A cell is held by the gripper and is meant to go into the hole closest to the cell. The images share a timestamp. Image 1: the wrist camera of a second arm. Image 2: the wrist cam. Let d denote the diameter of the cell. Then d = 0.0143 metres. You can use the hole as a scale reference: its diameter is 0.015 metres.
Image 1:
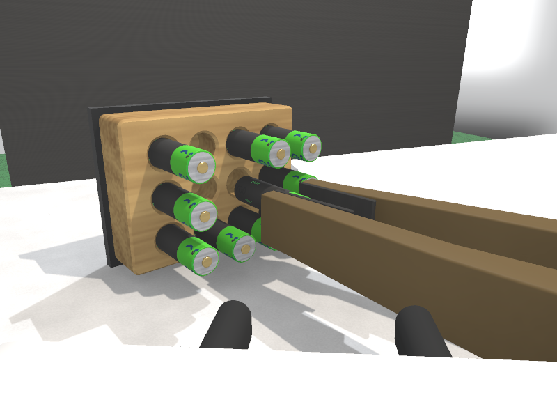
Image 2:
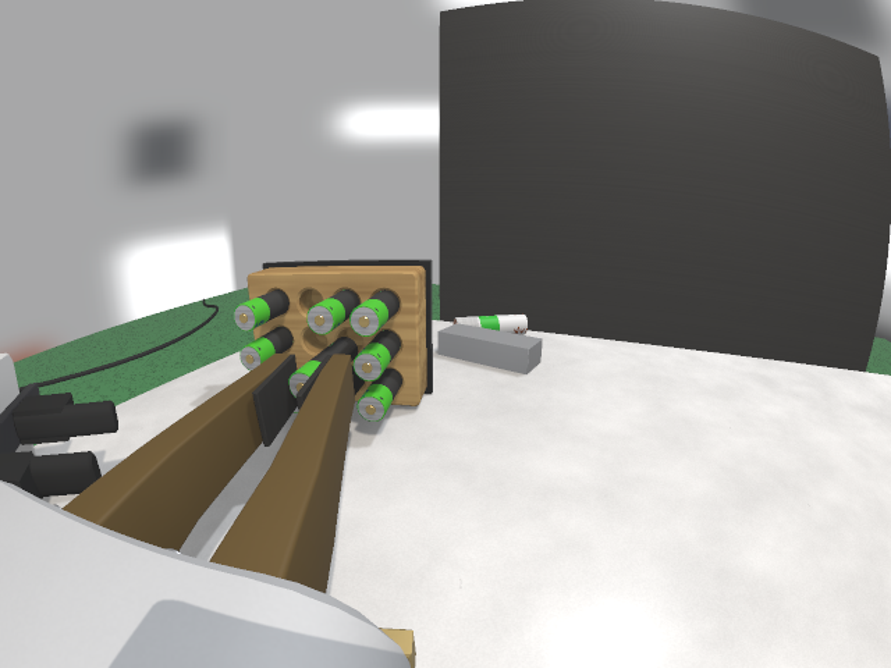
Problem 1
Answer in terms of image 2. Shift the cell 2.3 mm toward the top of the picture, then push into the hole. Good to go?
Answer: Yes. It's already straight, so go ahead.
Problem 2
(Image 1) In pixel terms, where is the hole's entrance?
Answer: (239,182)
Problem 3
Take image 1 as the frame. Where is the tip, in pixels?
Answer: (244,188)
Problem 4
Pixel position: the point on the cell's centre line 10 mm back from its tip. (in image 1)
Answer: (255,193)
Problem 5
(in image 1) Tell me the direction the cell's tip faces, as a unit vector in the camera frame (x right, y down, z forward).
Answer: [-0.63, -0.27, 0.73]
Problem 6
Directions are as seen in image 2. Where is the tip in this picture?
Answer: (346,349)
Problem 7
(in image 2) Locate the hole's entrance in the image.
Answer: (348,342)
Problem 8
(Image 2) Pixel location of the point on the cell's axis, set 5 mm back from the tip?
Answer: (342,352)
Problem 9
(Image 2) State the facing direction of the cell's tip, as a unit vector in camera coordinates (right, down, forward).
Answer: [0.15, -0.29, 0.94]
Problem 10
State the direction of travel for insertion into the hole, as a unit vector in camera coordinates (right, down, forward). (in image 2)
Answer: [0.13, -0.29, 0.95]
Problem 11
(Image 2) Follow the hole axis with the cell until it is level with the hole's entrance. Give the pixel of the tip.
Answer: (349,346)
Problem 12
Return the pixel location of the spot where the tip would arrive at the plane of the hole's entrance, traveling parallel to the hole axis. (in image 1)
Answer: (239,186)
